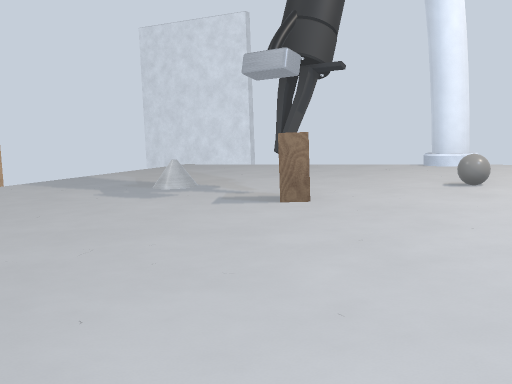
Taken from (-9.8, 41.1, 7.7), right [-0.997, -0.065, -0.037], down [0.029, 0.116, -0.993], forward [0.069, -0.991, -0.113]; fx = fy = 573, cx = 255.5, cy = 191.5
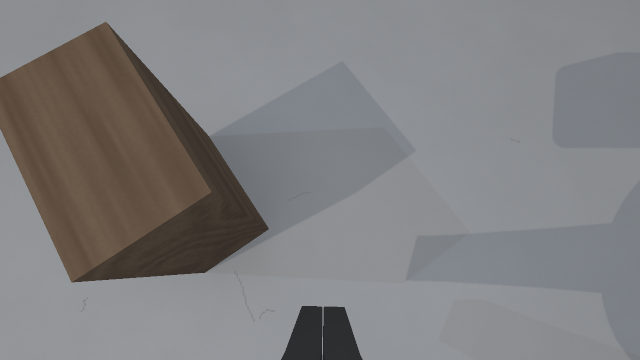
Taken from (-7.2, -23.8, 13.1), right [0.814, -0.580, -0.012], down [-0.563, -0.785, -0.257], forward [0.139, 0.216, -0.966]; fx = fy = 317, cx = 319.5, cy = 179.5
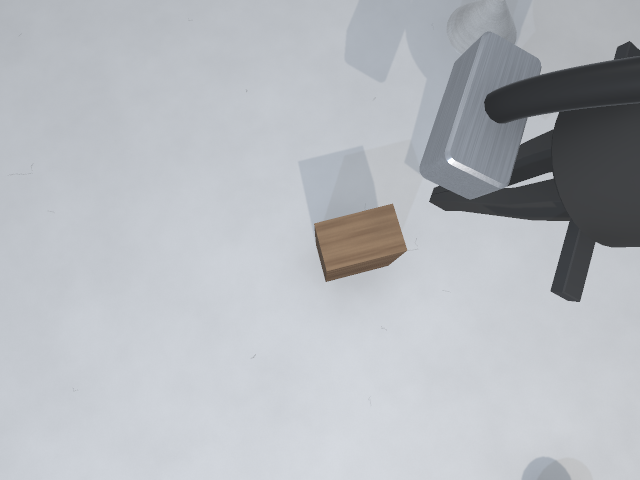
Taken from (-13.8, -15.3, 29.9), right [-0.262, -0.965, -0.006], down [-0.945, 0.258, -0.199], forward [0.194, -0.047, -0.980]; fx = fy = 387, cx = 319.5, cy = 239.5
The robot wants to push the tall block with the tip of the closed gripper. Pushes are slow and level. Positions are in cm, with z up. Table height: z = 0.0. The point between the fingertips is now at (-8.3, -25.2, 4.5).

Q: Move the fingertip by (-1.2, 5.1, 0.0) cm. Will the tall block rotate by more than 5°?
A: No
